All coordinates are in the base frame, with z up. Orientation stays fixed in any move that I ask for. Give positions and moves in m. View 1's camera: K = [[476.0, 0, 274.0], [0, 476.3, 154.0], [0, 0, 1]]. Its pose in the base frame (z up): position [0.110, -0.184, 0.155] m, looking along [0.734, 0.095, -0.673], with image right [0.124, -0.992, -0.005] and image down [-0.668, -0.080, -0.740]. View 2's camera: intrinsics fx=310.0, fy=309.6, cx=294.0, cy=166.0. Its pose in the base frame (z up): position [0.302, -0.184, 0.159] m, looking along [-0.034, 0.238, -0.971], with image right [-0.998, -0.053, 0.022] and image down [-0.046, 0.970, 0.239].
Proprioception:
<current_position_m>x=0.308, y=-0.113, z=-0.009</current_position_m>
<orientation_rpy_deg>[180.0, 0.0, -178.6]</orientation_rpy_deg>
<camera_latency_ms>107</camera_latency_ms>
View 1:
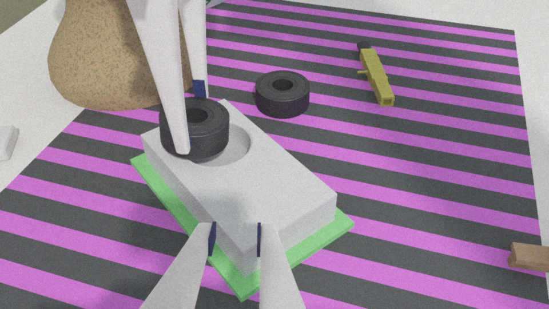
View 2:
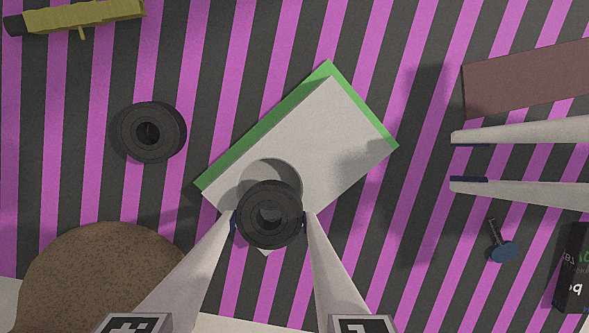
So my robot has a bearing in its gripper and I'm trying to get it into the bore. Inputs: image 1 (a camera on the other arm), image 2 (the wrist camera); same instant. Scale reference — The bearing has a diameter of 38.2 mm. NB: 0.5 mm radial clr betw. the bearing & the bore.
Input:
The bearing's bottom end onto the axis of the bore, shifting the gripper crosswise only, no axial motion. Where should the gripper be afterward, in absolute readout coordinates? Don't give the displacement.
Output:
x=0.310, y=-0.125, z=-0.009
